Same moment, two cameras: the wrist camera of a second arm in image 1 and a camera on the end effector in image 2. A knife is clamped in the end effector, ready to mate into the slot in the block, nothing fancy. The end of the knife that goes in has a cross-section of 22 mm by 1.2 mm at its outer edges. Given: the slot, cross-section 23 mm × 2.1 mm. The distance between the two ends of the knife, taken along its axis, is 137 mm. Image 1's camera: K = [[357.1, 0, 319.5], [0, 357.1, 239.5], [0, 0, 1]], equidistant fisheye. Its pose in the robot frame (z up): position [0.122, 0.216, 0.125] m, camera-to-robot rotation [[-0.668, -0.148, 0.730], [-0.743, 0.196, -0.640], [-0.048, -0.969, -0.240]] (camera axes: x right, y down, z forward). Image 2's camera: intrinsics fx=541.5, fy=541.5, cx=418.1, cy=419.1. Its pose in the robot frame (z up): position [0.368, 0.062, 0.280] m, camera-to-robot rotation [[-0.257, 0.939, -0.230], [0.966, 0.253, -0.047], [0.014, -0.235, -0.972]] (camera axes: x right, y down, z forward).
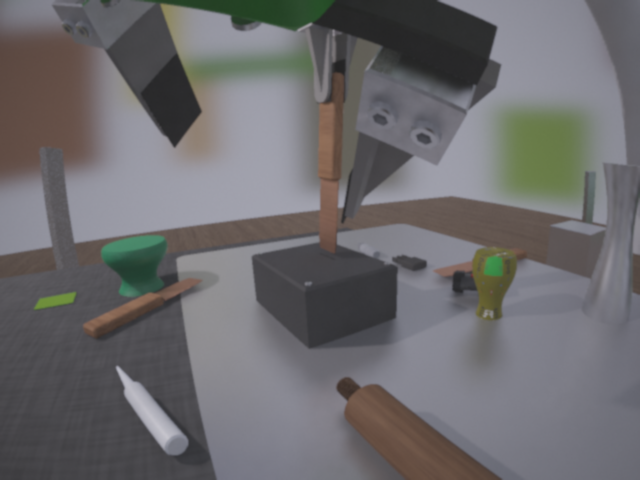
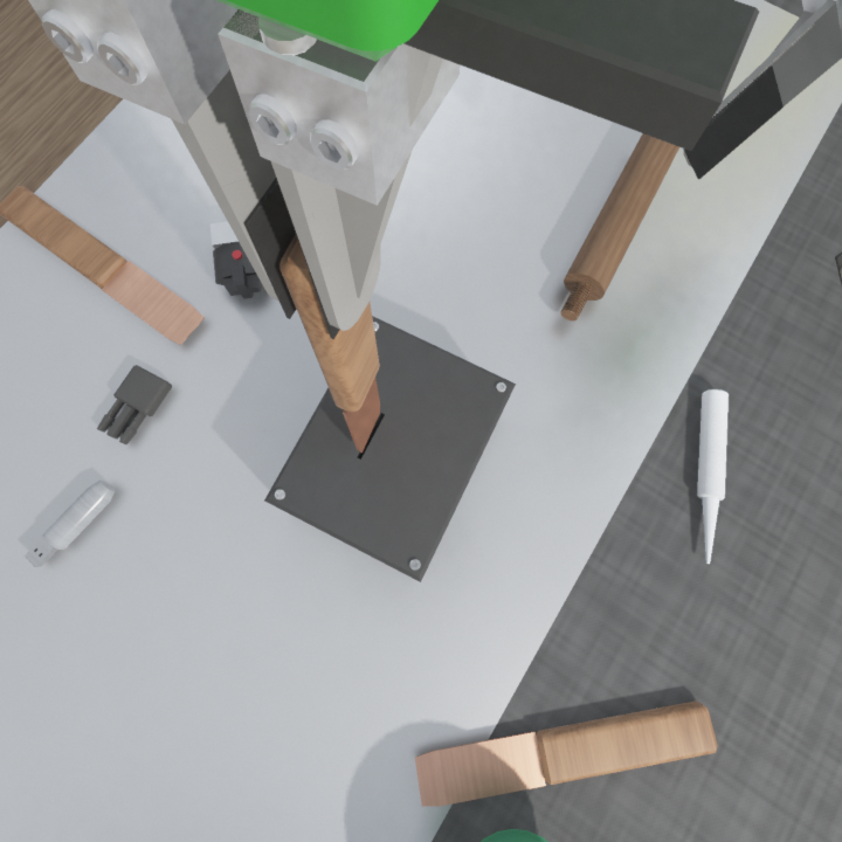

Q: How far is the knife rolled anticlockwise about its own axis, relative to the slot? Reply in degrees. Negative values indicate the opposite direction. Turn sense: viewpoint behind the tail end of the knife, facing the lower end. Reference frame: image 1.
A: +4.8
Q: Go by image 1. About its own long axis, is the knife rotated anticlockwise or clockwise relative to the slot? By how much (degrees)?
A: 4.8° anticlockwise
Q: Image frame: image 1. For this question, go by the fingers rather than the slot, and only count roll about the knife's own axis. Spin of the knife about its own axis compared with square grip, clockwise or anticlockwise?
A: Anticlockwise
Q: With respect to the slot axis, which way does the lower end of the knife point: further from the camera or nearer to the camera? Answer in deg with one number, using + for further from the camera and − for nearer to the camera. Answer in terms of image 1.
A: +2.2
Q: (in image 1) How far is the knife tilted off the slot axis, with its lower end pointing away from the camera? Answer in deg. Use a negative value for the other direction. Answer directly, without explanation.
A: +2.2
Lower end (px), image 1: [327, 250]
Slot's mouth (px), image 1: [327, 256]
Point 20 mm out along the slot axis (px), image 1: [326, 231]
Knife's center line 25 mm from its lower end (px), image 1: [328, 219]
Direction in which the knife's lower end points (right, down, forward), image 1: [-0.02, 0.96, 0.28]
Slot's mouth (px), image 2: [371, 435]
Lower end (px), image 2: [370, 432]
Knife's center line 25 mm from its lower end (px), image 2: [365, 414]
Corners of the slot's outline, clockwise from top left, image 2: [380, 412], [385, 414], [361, 459], [356, 457]
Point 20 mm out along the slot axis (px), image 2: [367, 425]
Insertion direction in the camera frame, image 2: [-0.01, 0.23, 0.97]
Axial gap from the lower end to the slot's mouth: 5.0 mm
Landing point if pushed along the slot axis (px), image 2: [371, 434]
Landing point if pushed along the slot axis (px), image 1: [327, 256]
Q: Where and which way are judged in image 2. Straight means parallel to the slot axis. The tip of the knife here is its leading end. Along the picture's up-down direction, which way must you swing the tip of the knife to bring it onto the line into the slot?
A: Upward
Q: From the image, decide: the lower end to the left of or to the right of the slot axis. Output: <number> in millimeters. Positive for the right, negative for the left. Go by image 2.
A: +0.1
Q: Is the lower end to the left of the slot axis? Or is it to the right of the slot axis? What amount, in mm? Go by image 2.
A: 0.1 mm right
